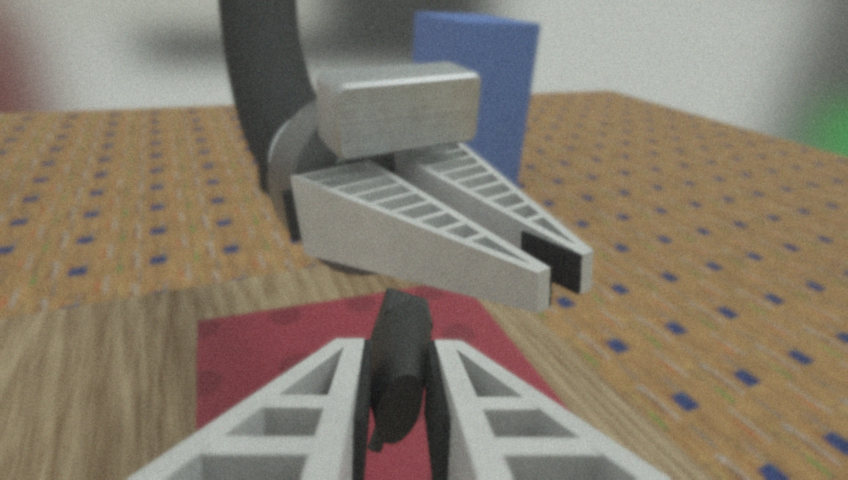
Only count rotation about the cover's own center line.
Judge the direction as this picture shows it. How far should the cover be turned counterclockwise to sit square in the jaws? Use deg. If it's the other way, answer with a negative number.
16
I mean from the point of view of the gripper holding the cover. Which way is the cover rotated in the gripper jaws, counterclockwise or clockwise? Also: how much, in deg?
16 degrees clockwise
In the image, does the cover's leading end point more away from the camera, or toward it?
Away
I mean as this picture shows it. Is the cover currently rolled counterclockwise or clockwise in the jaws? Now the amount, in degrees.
16 degrees clockwise
